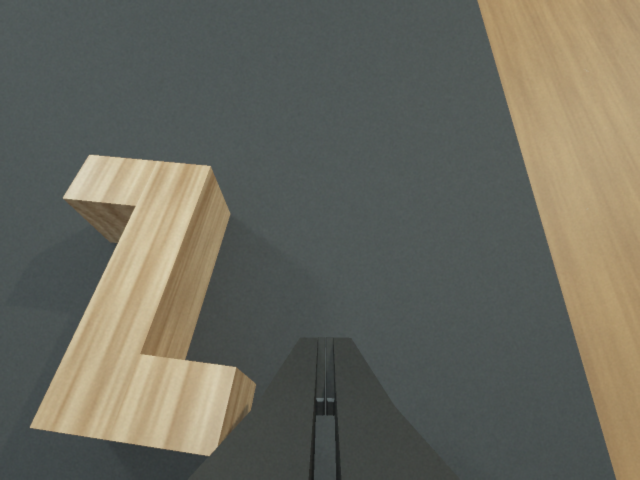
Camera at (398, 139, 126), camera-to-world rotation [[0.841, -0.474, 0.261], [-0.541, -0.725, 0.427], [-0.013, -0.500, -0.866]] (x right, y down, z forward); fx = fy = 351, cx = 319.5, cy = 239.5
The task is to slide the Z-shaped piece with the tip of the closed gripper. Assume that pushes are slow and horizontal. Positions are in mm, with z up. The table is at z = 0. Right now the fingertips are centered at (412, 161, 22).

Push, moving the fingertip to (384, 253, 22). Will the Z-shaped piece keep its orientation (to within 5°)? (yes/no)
no
